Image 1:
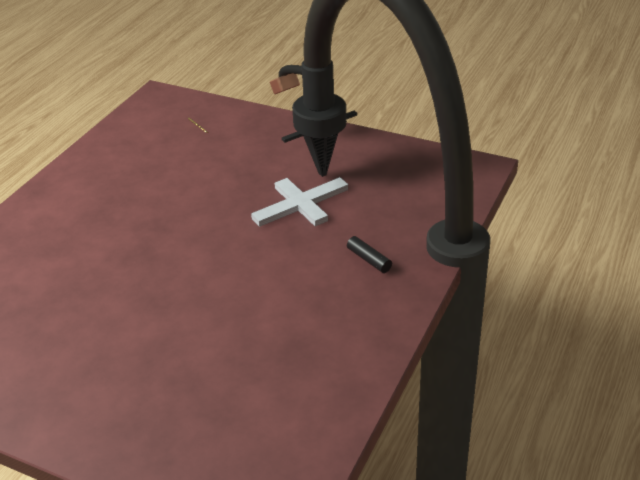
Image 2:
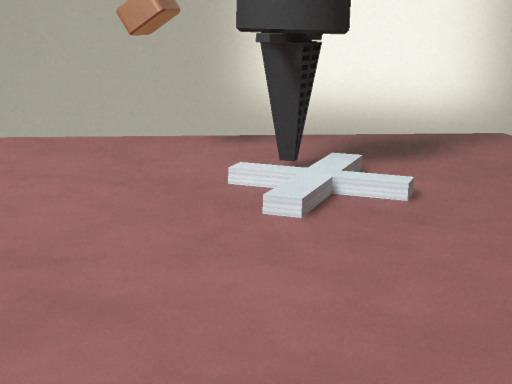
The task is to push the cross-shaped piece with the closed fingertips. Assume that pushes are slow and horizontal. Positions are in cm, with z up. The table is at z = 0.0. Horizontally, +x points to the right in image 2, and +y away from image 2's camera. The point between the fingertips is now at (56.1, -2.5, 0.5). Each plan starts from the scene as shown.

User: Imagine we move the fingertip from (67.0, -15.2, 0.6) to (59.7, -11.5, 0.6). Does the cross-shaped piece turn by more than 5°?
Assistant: No.

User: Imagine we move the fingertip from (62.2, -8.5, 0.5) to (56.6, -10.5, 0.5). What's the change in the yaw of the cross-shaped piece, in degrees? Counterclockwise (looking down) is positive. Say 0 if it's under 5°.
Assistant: 0

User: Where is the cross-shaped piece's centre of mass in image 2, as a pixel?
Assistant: (319, 180)

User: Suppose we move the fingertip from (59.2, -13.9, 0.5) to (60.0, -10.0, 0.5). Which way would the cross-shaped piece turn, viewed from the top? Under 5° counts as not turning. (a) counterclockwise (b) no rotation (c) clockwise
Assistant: a

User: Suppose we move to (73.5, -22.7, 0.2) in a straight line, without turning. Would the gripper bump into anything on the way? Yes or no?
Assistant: Yes

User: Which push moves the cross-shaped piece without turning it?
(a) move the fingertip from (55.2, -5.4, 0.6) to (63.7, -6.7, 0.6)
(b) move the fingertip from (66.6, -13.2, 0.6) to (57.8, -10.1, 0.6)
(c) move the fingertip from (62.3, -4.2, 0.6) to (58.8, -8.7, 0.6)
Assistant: (b)
